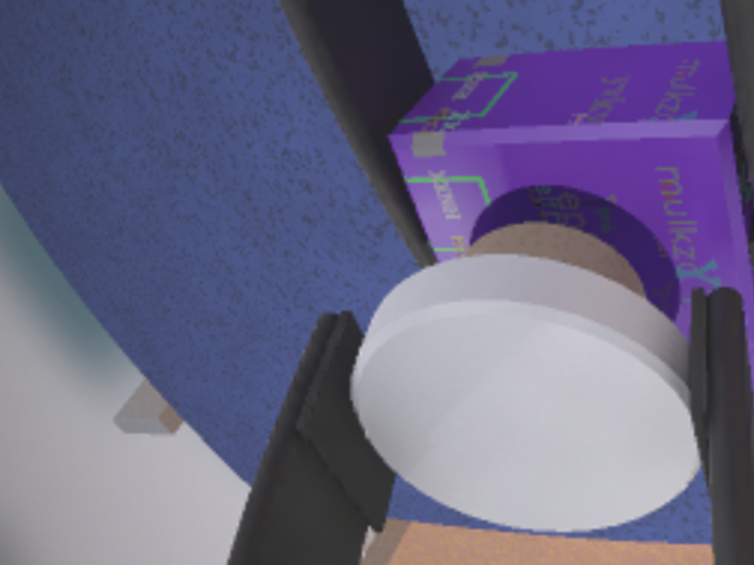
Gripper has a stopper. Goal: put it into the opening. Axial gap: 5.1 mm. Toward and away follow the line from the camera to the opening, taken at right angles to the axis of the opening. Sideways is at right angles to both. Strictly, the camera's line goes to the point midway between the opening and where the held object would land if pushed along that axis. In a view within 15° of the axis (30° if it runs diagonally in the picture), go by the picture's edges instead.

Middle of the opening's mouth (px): [571, 278]
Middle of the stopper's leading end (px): [549, 302]
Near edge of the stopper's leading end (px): [579, 230]
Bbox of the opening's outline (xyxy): [469, 185, 680, 356]
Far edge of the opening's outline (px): [542, 342]
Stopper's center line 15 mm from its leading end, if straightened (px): [514, 382]
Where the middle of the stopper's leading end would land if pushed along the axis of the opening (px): [560, 278]

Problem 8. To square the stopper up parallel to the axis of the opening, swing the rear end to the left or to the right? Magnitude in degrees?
Left, 9°

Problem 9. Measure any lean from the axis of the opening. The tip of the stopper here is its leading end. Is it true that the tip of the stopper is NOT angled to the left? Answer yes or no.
no
